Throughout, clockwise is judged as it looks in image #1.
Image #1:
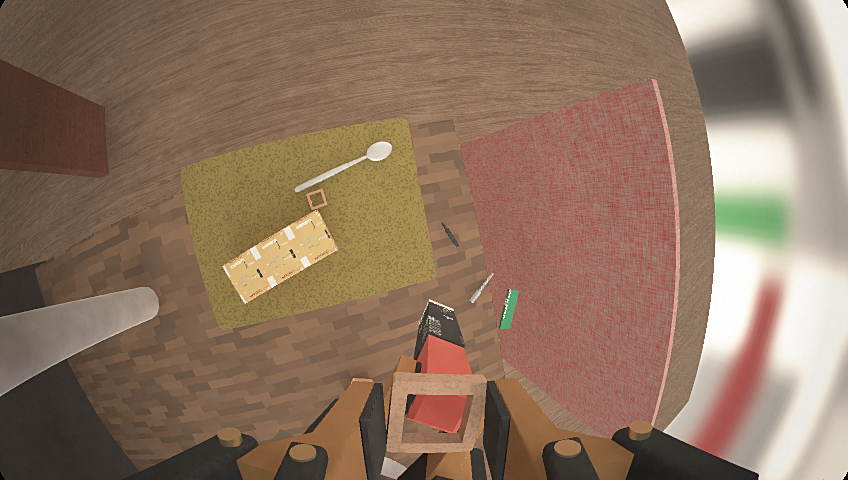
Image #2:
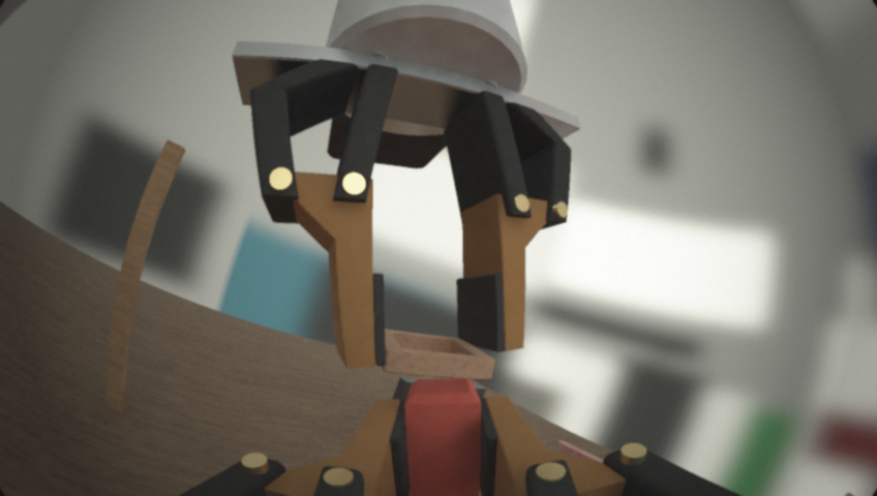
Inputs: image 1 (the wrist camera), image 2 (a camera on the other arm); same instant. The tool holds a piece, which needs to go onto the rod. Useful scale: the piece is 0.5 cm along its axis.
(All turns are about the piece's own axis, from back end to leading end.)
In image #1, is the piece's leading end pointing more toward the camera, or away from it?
Away

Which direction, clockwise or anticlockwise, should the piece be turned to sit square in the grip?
Anticlockwise
